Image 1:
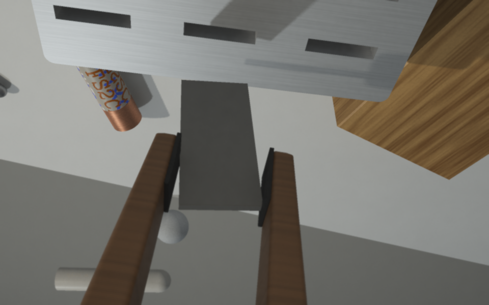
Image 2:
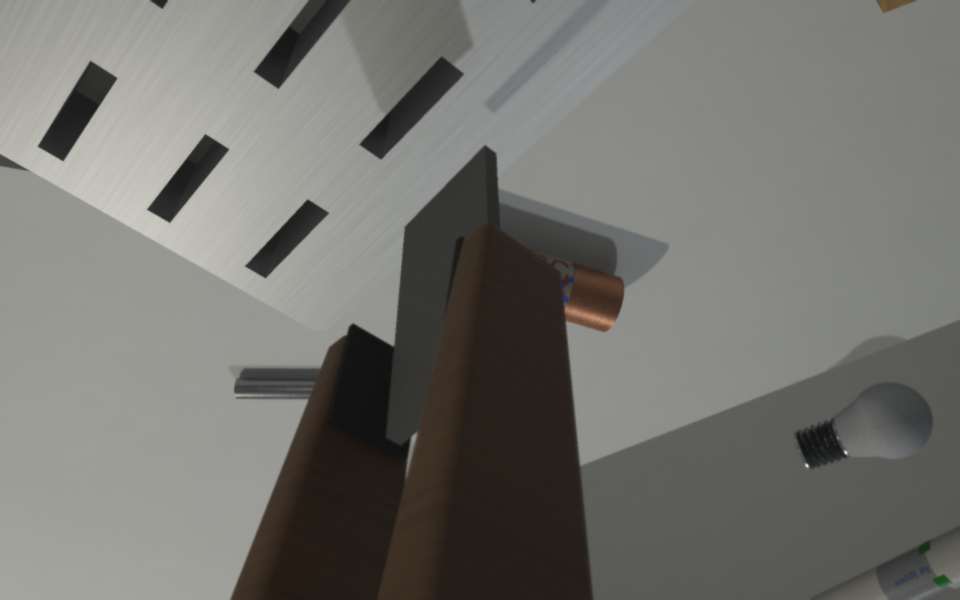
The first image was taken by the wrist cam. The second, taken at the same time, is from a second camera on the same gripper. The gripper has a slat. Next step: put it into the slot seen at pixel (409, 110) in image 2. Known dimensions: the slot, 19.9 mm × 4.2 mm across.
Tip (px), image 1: [214, 84]
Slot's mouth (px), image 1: [220, 33]
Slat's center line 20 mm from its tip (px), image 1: [217, 137]
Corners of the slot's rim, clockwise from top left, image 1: [184, 22], [257, 31], [255, 44], [183, 35]
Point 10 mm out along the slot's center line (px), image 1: [218, 55]
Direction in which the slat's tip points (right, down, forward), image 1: [-0.08, -0.75, 0.66]
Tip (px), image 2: [449, 190]
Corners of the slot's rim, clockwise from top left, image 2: [441, 56], [464, 74], [381, 159], [358, 144]
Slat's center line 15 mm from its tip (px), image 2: [447, 255]
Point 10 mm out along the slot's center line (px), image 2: [402, 150]
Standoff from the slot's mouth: 11 mm
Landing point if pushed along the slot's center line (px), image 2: [454, 144]
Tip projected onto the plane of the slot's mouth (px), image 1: [216, 58]

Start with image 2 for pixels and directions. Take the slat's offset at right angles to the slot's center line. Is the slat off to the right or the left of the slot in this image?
The right

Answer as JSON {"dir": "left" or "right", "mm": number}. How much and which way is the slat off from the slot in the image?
{"dir": "right", "mm": 7}

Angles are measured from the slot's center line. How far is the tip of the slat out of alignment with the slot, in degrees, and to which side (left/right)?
3 degrees, left

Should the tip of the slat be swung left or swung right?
It should be swung right.

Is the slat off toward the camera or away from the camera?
away from the camera

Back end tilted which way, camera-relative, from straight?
Toward the camera.

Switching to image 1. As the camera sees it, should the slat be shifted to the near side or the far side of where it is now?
the near side

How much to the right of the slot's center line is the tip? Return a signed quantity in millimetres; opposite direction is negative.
0
